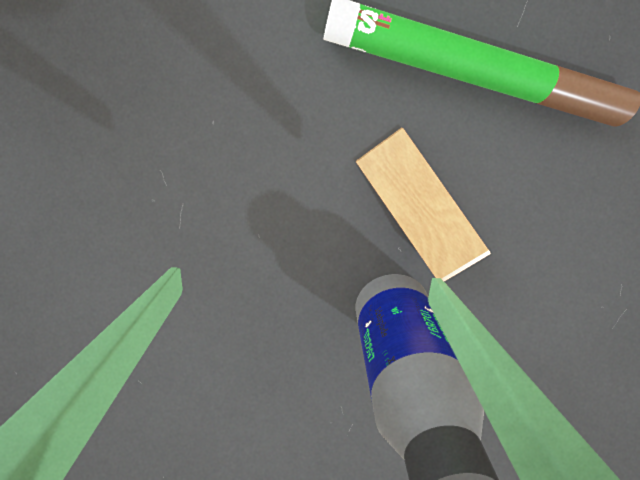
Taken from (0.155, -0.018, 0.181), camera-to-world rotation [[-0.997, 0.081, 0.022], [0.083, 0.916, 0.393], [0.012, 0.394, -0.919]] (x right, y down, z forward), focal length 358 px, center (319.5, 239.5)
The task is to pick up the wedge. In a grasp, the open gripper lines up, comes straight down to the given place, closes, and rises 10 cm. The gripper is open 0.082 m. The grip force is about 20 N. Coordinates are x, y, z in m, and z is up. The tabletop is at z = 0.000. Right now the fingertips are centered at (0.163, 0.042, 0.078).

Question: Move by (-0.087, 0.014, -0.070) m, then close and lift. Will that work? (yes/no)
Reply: no

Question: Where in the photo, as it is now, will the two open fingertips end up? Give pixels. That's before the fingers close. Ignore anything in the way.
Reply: (400, 222) and (556, 229)
